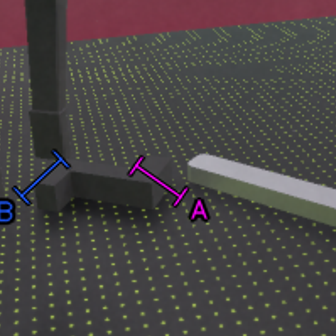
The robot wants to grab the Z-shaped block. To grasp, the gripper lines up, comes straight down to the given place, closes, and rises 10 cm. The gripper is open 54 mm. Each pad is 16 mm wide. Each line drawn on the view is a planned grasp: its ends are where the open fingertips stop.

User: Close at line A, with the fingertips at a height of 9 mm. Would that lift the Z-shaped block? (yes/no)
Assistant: yes
